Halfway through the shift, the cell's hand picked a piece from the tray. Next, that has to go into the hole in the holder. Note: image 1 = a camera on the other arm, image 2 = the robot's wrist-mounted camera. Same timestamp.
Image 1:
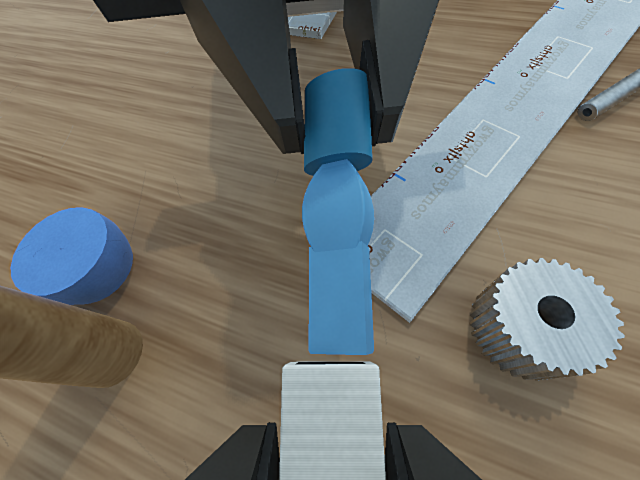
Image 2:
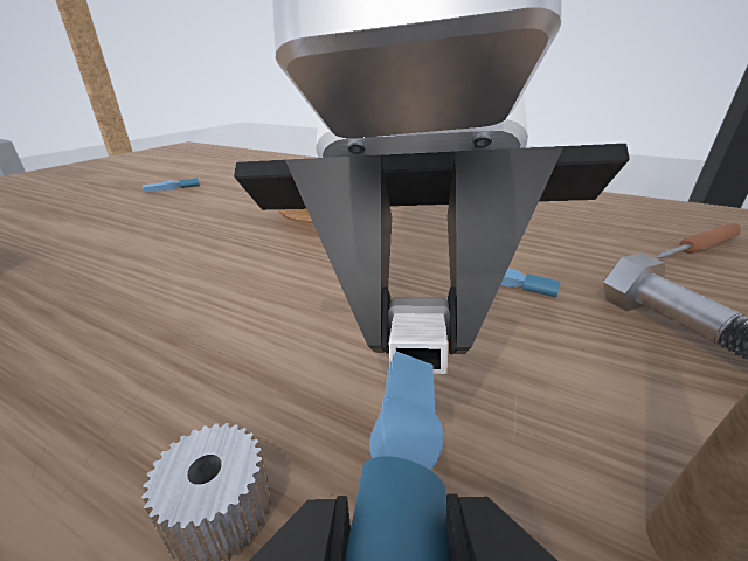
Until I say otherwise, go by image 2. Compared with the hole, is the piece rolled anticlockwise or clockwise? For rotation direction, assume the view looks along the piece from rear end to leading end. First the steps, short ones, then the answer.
Across its leading end, its midline runs from [392, 358] to [428, 371]
Matched to the hole, that would run from [391, 364] to [429, 365]
So it's rolled about 22° clockwise
Answer: Clockwise
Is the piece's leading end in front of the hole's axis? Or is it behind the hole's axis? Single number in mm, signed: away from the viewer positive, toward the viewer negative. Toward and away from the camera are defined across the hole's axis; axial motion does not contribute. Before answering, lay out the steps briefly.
Image 2: leading end at [410, 365], hole at [418, 358]
Image 1: leading end at [341, 353], hole at [330, 363]
Let g be the gap along the axis, d the offset away from image 2's camera, and s the offset to the right in image 2
s ≈ -1.7 mm
In image 2 it looks 1.5 mm out along the axis: 0.54 g + 0.84 d + 0.01 s = 1.5
In image 1 it looks 1.4 mm out along the axis: 1.0 g + 0.06 d = 1.4
Solving: g = 1.3 mm, d = 0.9 mm
Answer: 0.9
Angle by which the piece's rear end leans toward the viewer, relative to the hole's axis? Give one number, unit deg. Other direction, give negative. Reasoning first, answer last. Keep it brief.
If it were straight, the piece would be seen about 34° from end-on
It's seen about 31° from end-on
Its rear end leans 34 - 31 = 3° toward the viewer, so its leading end points away from the viewer
Answer: 3
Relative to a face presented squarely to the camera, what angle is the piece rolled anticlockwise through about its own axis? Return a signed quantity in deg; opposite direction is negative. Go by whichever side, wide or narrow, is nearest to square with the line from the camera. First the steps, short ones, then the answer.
Across its leading end, its midline runs from [392, 358] to [428, 371]
Square to the camera, that would run from [391, 363] to [429, 366]
So it's rolled about 18° clockwise
Answer: -18
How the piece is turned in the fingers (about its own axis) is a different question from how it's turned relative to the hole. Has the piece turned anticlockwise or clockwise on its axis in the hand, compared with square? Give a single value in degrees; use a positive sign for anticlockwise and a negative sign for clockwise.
-22
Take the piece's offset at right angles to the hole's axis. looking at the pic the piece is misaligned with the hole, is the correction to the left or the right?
to the right
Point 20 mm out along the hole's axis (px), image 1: [328, 236]
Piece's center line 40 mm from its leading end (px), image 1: [336, 127]
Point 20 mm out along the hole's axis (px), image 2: [417, 419]
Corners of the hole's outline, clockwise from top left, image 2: [395, 347], [440, 348], [440, 369], [396, 368]
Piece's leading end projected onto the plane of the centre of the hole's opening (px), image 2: [410, 362]
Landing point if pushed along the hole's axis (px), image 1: [341, 362]
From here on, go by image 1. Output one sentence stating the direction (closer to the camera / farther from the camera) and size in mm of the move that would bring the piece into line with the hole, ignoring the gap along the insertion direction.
Move it 1.0 mm closer to the camera.
